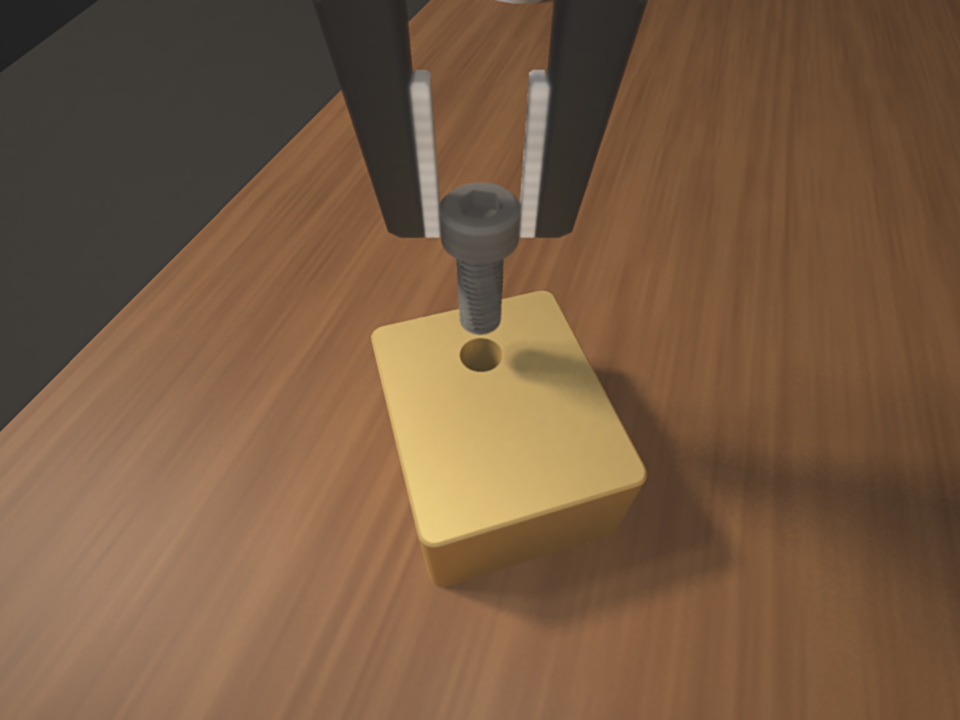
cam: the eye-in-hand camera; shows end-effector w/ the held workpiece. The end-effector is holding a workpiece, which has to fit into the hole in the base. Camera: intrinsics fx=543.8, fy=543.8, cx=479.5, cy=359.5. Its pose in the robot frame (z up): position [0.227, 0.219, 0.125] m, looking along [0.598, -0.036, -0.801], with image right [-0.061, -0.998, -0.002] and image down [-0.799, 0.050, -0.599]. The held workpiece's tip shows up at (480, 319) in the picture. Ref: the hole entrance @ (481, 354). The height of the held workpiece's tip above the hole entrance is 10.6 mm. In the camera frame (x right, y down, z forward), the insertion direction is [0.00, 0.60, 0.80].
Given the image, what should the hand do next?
It's lined up and straight, so push it straight in.
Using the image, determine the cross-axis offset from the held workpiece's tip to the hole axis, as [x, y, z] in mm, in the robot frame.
[-0.1, -0.1, 0.0]
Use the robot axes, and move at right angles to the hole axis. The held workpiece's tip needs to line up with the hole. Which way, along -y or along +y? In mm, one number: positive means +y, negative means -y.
-0.1
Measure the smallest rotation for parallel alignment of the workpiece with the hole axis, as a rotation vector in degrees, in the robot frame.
[0, 0, 0]
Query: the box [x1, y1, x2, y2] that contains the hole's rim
[459, 338, 502, 372]
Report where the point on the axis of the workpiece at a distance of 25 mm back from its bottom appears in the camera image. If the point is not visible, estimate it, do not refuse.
(479, 210)
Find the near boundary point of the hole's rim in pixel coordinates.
(481, 372)
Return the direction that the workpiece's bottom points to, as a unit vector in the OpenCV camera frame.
[0.00, 0.60, 0.80]
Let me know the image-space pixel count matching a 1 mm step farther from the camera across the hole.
3.9
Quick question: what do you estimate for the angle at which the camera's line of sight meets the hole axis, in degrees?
37°
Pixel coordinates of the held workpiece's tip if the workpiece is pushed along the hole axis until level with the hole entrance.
(480, 354)
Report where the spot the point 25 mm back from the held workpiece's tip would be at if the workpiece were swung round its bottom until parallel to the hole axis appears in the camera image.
(480, 210)
